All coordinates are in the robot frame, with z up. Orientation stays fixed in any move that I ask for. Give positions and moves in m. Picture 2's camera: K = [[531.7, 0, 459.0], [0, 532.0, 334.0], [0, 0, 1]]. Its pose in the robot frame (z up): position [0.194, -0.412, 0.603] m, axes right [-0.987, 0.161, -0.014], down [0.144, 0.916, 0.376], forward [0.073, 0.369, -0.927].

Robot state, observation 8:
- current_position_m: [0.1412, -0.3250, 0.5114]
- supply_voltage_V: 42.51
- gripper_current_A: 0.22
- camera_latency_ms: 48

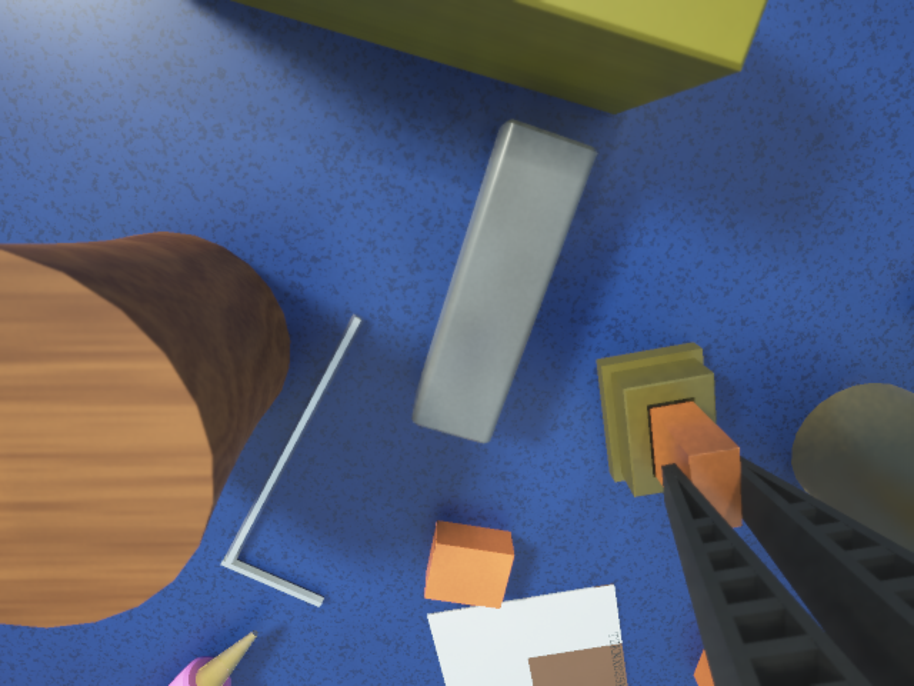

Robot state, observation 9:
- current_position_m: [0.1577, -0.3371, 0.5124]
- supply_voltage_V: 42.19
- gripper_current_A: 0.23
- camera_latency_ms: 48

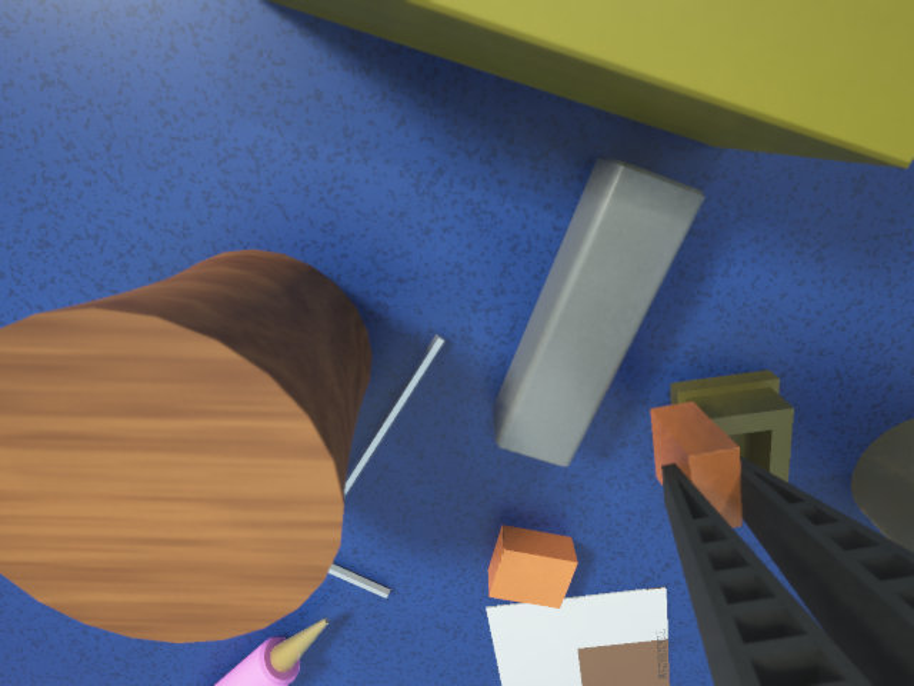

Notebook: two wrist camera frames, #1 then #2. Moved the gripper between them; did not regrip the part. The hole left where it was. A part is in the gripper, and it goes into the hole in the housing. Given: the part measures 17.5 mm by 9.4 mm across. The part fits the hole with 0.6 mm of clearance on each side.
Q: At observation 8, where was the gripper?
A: [0.1412, -0.3250, 0.5114]

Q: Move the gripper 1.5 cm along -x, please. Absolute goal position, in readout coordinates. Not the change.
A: [0.1427, -0.3371, 0.5124]
